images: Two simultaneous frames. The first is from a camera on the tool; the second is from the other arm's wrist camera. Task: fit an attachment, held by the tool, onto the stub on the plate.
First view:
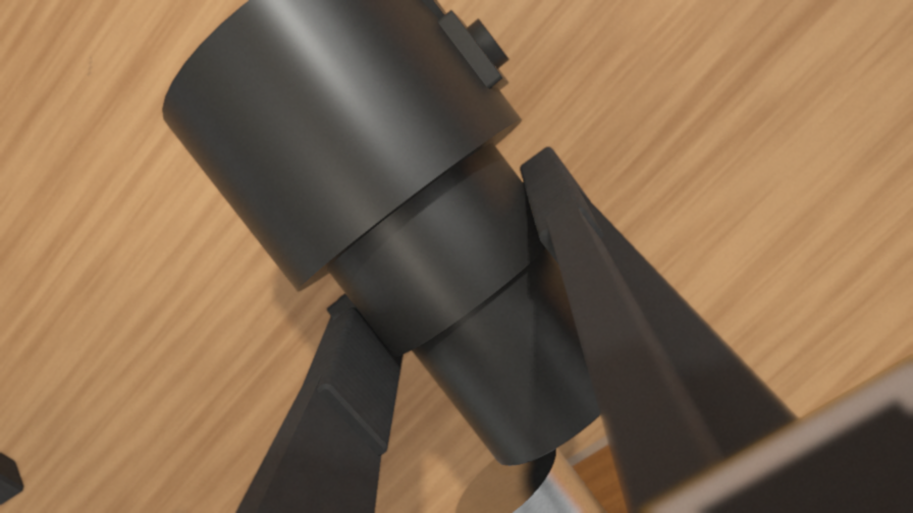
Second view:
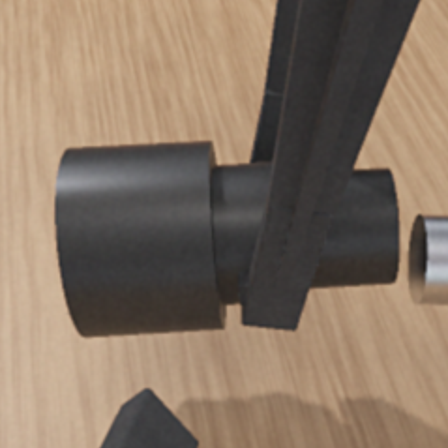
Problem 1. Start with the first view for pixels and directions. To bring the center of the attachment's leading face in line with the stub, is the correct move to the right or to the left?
left
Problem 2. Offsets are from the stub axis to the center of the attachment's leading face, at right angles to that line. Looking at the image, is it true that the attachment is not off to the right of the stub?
No
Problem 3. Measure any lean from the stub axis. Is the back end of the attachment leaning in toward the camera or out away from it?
away
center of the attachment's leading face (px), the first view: [565, 408]
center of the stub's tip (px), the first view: [504, 482]
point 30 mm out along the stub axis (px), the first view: [395, 345]
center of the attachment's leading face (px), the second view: [391, 226]
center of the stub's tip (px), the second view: [417, 259]
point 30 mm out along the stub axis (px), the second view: [288, 255]
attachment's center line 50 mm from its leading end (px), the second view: [188, 237]
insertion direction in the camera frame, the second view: [0.99, 0.02, 0.10]
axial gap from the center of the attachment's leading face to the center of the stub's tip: 4 mm
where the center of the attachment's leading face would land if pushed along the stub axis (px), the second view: [406, 226]
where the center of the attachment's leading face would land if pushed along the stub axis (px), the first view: [578, 425]
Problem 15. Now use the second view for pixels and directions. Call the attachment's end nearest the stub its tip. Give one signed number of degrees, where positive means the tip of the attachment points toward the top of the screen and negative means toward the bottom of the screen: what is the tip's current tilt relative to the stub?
5
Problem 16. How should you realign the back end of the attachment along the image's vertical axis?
Tilt it up
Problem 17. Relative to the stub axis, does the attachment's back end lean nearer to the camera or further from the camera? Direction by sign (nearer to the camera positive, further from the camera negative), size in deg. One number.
-3
